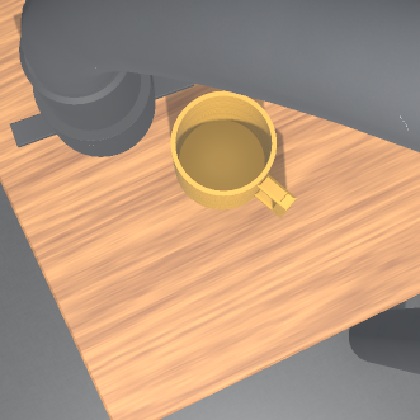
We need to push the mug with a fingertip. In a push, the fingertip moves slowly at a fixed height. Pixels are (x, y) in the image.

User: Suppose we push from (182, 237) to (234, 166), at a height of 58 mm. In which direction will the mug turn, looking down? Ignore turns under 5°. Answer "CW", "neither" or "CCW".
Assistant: CCW

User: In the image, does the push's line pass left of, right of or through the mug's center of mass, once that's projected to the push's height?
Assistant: Right of it

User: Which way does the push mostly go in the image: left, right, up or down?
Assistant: up
